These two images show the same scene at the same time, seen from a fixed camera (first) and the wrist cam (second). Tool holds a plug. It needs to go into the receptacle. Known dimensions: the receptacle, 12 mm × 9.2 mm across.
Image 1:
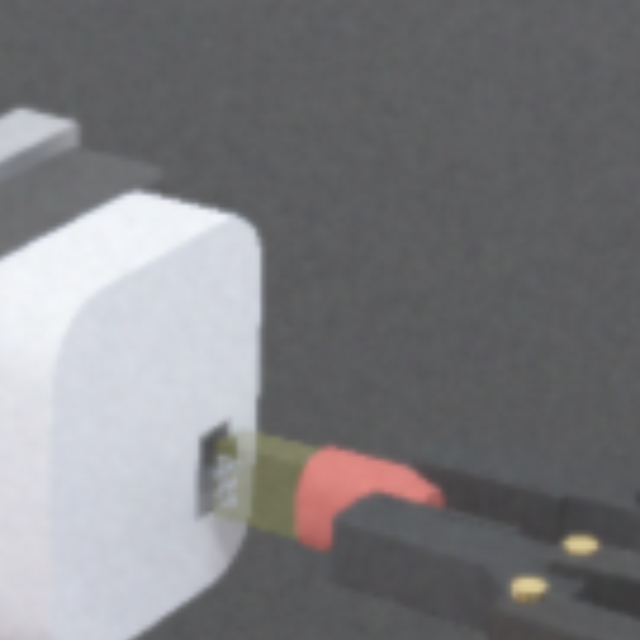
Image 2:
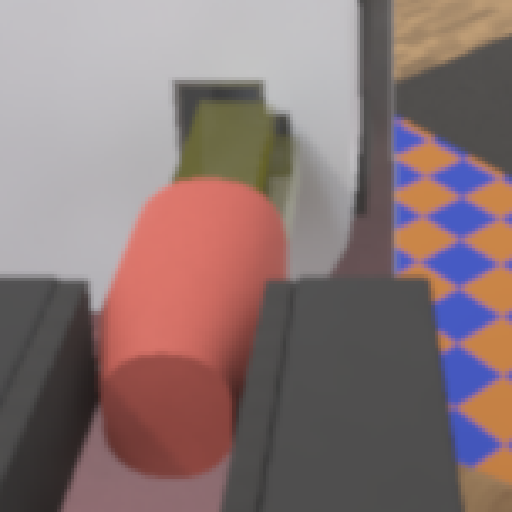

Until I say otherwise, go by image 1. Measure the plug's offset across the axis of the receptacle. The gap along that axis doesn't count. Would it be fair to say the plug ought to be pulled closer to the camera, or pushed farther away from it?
pulled
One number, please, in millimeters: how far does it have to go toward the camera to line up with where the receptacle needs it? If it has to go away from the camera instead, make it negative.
+2 mm
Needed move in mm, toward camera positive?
2 mm
